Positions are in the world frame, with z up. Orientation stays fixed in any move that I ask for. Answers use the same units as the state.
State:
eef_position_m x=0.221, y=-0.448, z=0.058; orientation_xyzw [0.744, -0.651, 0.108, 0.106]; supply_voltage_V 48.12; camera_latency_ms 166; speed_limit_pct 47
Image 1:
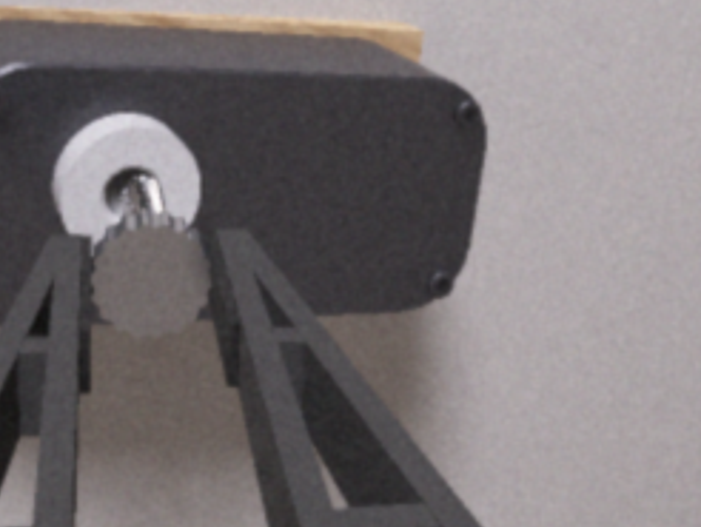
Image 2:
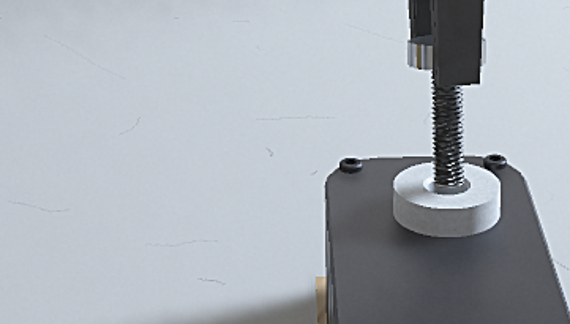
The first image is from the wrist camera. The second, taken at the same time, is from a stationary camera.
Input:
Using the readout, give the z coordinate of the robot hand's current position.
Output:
0.058
